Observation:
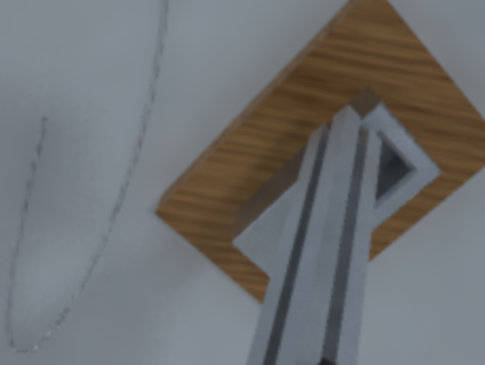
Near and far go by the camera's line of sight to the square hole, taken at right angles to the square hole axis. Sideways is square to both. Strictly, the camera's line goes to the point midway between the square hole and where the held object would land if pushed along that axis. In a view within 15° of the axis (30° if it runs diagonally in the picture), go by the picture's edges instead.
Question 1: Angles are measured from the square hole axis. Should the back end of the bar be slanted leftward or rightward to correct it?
It should be slanted rightward.
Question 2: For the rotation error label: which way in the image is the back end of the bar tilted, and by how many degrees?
Left, 16.6°
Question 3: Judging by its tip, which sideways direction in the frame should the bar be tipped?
Left
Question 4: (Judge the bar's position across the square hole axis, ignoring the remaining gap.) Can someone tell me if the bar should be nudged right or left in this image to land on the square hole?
It should be nudged right.
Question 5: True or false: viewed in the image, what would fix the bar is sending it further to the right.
True
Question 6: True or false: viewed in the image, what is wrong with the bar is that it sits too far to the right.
False
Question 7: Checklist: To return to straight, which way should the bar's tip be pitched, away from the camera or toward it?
The tip should be pitched 6.9° away from the camera.
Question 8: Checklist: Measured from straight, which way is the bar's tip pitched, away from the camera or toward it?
The tip is pitched 6.9° toward the camera.
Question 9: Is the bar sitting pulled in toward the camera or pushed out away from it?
Pulled in toward the camera, 15 mm.
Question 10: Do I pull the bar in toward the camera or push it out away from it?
Push it out away from the camera, 15 mm.
